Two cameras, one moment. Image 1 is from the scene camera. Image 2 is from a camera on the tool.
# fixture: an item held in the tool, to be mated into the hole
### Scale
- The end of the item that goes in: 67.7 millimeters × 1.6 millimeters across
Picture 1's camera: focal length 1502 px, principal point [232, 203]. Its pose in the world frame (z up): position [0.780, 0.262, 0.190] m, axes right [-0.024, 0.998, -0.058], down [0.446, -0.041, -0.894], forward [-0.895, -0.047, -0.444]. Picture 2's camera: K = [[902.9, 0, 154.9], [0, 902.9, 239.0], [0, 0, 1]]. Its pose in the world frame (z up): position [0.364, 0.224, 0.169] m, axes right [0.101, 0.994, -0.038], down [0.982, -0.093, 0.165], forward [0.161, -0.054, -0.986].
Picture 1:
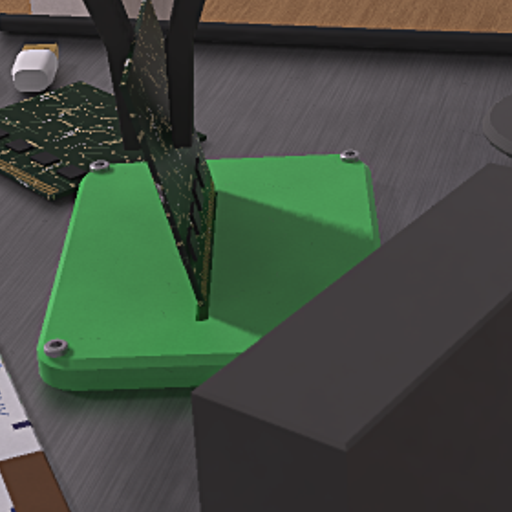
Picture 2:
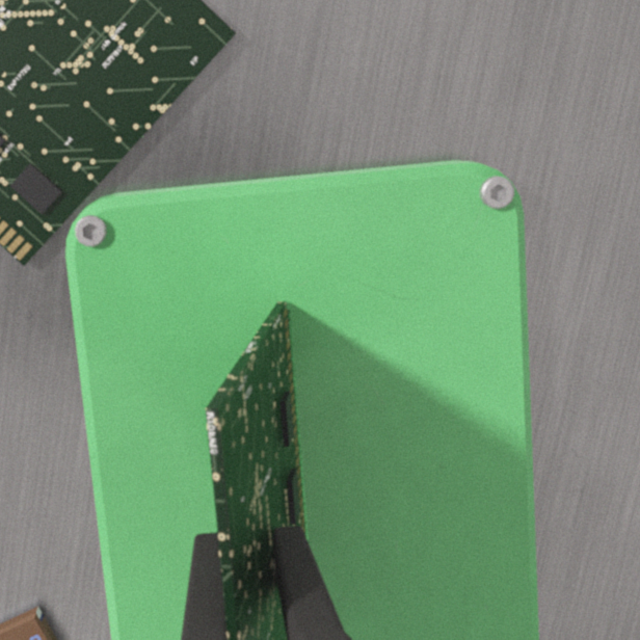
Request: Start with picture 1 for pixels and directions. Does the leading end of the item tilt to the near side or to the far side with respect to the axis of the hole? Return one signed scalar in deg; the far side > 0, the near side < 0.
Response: -2
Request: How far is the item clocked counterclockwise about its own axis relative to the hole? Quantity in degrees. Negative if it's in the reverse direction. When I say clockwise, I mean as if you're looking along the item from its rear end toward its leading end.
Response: 0
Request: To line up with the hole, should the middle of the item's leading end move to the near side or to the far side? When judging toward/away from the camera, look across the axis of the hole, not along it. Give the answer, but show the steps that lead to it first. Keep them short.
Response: Picture 1: leading end at [208, 242], hole at [207, 251]
Picture 2: leading end at [296, 477], hole at [296, 487]
Let g be the gap along the axis, d the offset away from picture 1's camera, and s the offset to the right in picture 1
s ≈ 0.3 mm
In picture 1 it looks 2.2 mm out along the axis: 0.88 g + 0.47 d = 2.2
In picture 2 it looks -1.7 mm out along the axis: 0.43 g - 0.9 d + 0.09 s = -1.7
Solving: g = 1.2 mm, d = 2.5 mm
Final answer: near side
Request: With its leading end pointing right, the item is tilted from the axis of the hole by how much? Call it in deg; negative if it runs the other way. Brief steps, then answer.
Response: Leading end at [208, 242]
50 mm back along its center line: [146, 67]
If it were straight, that would be at [194, 61]
The difference has a component of 49.0 px left
At about 4.09 px/mm, that's 49.0 / 4.09 = 12.0 mm
Its rear end leans asin(12.0 / 50) = 14° that way, so its leading end points right
Final answer: 14
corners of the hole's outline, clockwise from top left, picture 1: [206, 192], [217, 192], [207, 320], [195, 320]
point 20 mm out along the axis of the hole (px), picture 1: [202, 181]
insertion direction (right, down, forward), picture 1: [0.06, 0.89, 0.44]
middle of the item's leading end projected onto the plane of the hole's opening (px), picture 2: [296, 474]
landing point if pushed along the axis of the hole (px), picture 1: [208, 246]
